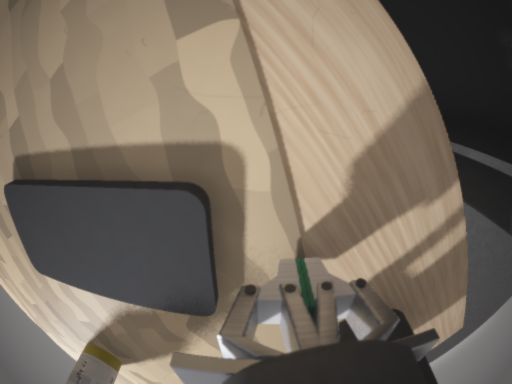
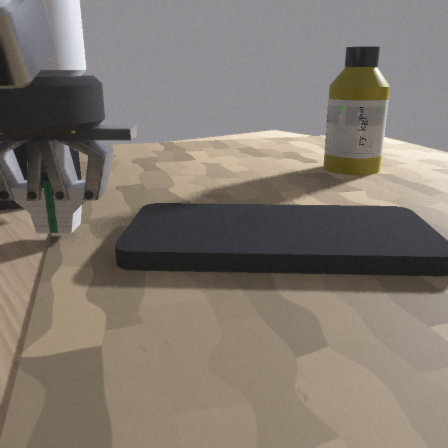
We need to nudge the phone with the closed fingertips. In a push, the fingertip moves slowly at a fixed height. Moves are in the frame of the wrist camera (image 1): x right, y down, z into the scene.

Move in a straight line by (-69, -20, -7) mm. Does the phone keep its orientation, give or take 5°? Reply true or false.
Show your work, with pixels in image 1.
The push goes from (298, 271) to (152, 231).
In image 1, it goes mostly left.
The center of mass is at (84, 244).
The push's line passes above the center of mass.
Pushing left, above the center of mass, turns it counterclockwise.
Answer: false

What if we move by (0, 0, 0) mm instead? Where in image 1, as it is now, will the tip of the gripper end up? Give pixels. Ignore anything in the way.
(298, 270)

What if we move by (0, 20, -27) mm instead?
(306, 336)
